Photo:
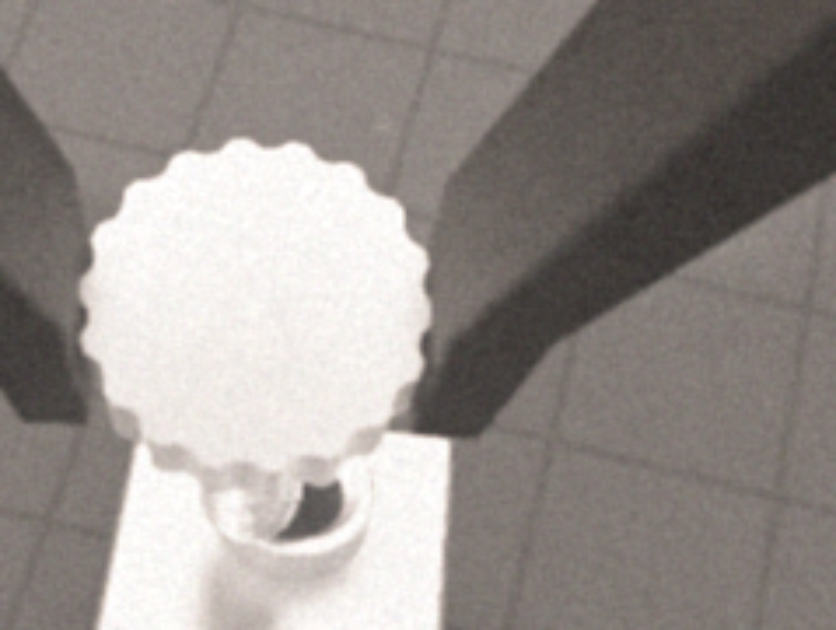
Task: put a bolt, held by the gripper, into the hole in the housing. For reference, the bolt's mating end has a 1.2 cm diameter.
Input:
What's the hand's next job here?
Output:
Swing the bolt's back end 19° farther from the camera, pivoting on its leading end. Shift the bolt 5 mm right and 3 mm farther from the camera. Then slide it straight in.
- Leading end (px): (248, 495)
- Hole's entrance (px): (295, 484)
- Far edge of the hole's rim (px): (298, 443)
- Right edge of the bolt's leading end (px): (297, 499)
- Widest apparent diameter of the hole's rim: 104 px
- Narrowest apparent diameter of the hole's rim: 84 px
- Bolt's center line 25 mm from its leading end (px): (251, 425)
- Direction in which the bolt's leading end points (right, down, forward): [0.00, 0.25, 0.97]
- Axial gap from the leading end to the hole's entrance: 2 mm
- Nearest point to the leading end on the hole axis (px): (296, 475)
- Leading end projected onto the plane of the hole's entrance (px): (248, 504)
